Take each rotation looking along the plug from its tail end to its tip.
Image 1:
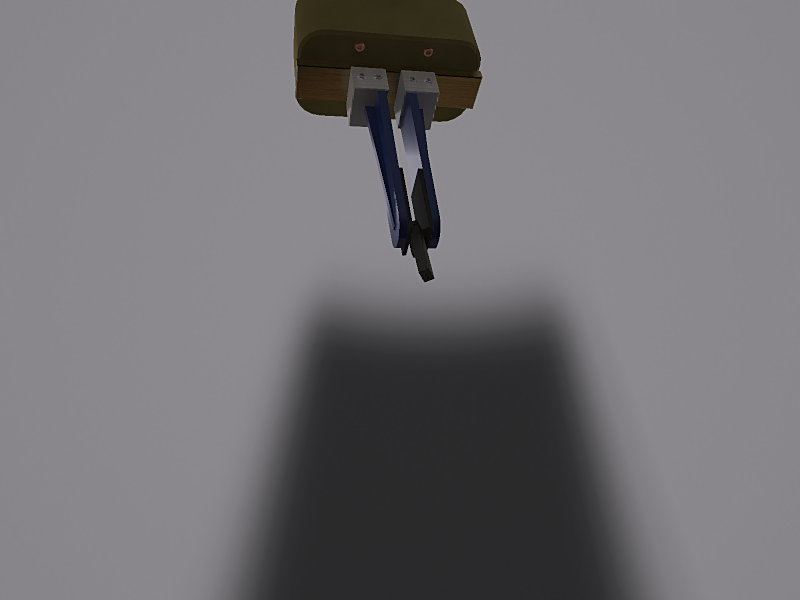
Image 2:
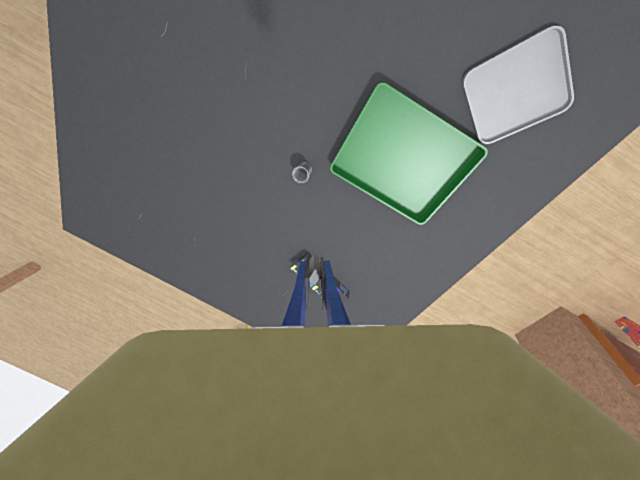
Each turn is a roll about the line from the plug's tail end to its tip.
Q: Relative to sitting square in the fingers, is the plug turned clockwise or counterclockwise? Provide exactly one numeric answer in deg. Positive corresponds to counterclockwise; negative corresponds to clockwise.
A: -31
